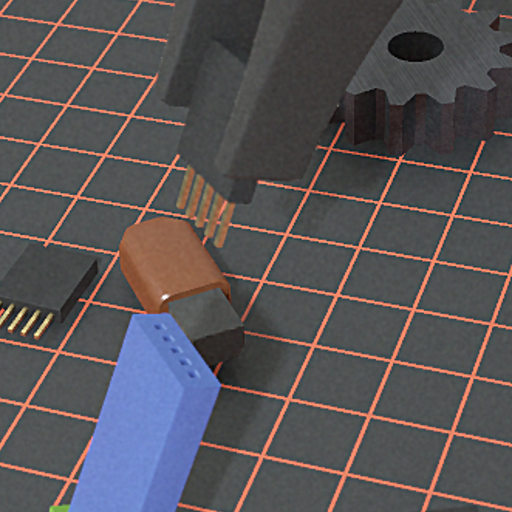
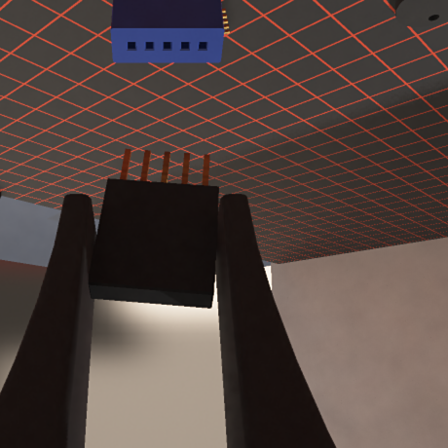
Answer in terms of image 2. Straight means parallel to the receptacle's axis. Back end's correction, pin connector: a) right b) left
a
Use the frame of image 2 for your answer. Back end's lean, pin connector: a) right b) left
b
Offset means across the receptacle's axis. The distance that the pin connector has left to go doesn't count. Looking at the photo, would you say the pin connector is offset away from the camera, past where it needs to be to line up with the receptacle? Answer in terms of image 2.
Yes
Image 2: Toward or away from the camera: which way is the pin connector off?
Away from the camera
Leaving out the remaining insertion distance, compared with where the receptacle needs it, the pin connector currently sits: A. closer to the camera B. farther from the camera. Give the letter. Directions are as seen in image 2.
B
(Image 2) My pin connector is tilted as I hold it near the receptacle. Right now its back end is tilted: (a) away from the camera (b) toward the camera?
b
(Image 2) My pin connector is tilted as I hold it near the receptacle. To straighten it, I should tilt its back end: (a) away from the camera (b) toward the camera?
a
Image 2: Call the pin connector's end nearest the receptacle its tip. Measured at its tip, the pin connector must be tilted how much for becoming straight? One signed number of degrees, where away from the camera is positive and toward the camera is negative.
-2°
